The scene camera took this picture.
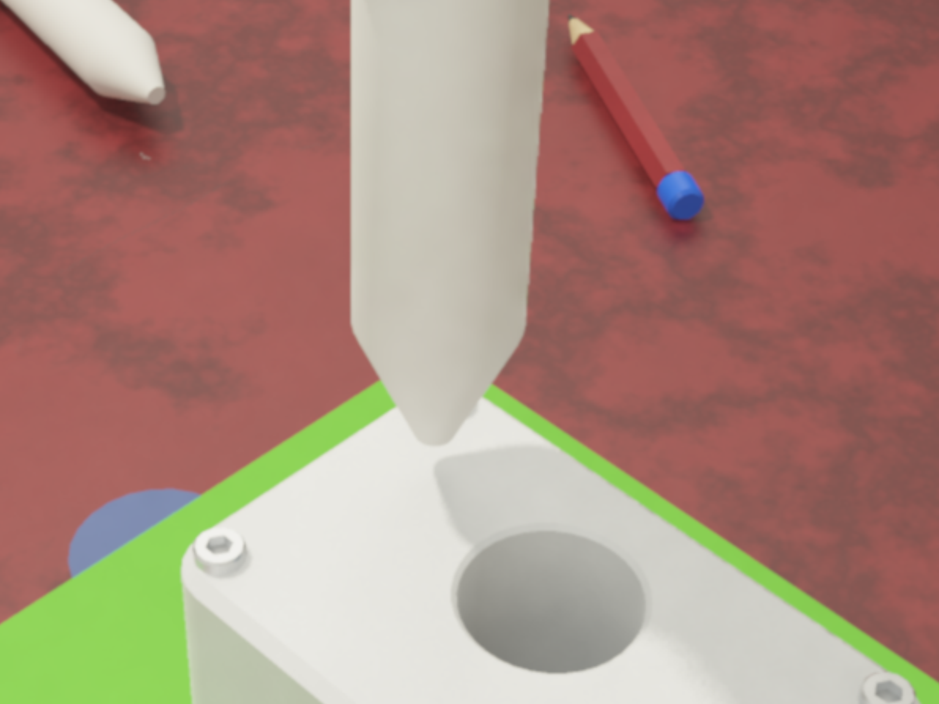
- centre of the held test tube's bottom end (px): [434, 432]
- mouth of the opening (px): [551, 595]
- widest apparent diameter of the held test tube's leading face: 41 px
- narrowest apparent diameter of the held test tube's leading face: 28 px
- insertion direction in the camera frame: [-0.05, 0.76, 0.65]
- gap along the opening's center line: 0.0052 m
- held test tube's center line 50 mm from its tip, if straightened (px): [446, 105]
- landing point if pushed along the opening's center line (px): [433, 461]
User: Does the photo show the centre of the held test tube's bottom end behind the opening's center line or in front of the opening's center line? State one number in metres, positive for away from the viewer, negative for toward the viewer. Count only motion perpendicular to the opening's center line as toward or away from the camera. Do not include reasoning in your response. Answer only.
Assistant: 0.0218
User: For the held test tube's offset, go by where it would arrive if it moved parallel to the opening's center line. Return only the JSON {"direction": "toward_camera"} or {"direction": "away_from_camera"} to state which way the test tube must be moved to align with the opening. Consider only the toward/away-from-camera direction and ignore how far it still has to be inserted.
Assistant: {"direction": "toward_camera"}
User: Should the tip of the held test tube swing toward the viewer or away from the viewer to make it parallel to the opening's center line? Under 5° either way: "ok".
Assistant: ok
